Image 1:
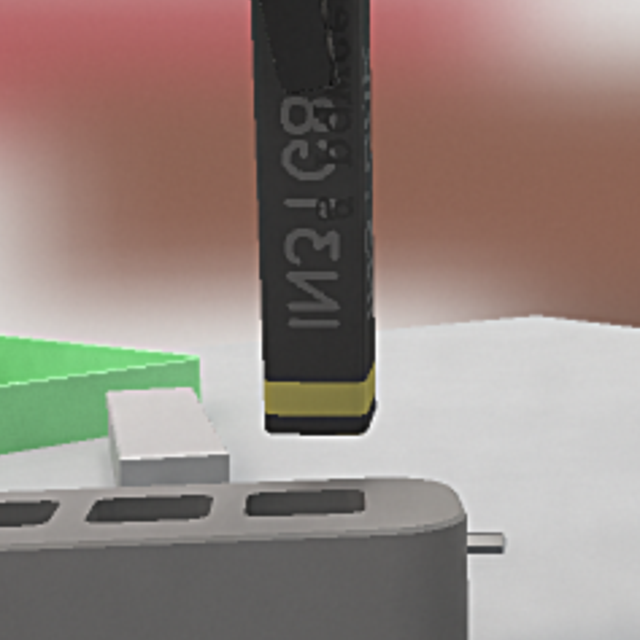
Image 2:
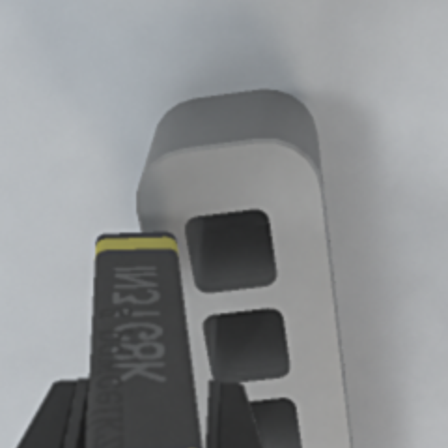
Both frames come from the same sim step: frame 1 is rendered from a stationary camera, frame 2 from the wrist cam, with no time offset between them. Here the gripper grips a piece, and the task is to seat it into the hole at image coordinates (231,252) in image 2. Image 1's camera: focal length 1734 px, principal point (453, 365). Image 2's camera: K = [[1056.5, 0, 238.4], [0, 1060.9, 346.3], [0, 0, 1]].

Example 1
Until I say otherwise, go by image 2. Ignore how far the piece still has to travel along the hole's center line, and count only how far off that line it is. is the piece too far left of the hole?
yes
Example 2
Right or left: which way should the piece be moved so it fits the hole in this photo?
right
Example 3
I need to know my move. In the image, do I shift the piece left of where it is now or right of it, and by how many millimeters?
Right of it, 17.2 mm
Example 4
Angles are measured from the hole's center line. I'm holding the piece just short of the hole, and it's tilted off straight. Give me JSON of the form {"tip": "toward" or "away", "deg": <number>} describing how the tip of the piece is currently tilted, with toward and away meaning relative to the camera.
{"tip": "away", "deg": 3}
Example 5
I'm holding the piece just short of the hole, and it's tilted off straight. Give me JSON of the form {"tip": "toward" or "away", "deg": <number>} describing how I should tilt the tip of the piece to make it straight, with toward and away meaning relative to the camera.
{"tip": "toward", "deg": 3}
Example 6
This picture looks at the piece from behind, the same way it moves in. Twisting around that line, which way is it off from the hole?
Clockwise.
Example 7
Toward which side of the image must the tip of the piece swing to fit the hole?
Right
